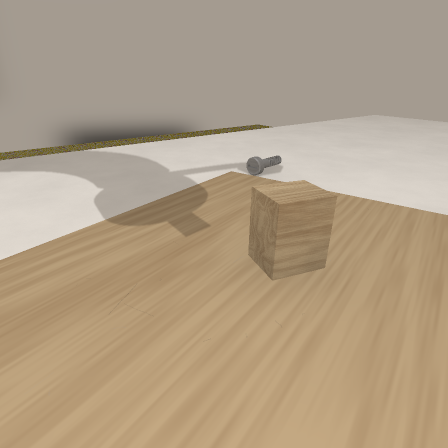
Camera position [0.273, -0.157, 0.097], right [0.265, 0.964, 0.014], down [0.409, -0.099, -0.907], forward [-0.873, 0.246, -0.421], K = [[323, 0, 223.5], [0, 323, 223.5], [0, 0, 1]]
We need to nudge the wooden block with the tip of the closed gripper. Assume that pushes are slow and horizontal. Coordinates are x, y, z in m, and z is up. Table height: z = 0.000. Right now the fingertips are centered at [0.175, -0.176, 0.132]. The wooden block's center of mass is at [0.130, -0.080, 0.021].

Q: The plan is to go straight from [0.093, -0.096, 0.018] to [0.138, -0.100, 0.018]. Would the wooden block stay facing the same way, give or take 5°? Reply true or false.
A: false
